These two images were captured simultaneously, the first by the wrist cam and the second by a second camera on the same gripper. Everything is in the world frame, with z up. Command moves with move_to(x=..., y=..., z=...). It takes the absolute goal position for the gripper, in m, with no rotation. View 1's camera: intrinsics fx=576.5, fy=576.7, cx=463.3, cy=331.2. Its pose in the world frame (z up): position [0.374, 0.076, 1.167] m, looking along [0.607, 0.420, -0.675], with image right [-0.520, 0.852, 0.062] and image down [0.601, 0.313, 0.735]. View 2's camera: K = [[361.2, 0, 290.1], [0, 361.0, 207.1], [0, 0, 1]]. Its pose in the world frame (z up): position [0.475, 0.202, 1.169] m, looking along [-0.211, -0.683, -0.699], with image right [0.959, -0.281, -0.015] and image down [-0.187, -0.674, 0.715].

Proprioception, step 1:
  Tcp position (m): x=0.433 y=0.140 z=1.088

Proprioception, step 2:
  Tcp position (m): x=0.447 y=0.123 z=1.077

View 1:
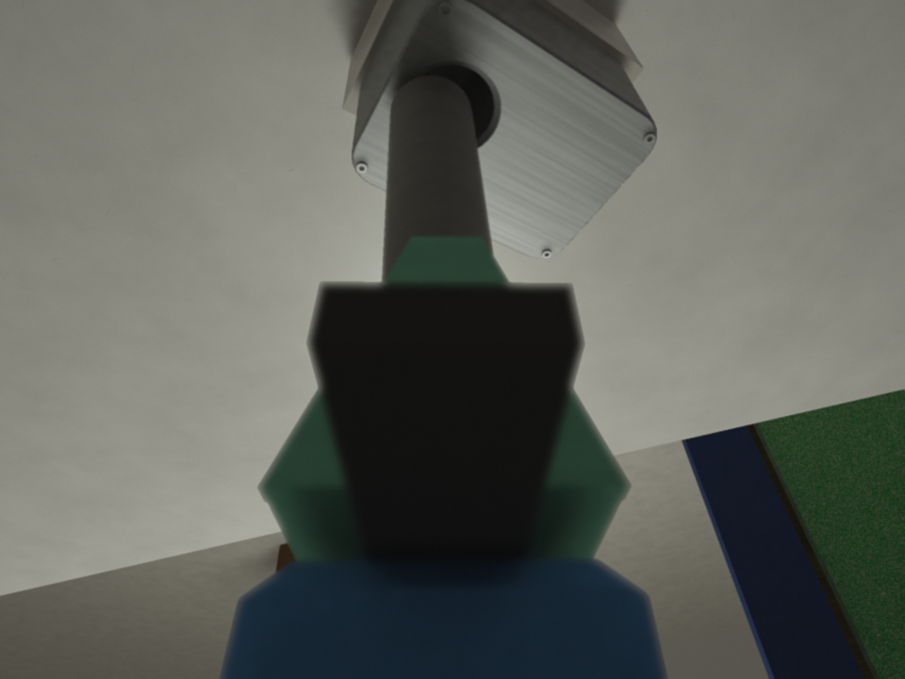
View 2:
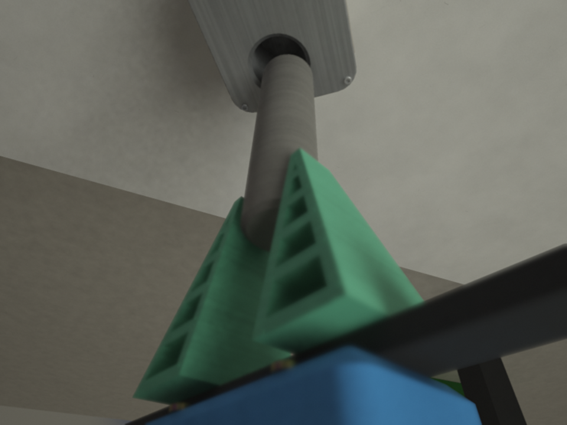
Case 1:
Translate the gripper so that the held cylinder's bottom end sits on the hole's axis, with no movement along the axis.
move_to(x=0.444, y=0.129, z=1.077)
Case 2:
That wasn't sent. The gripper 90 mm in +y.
move_to(x=0.447, y=0.213, z=1.077)
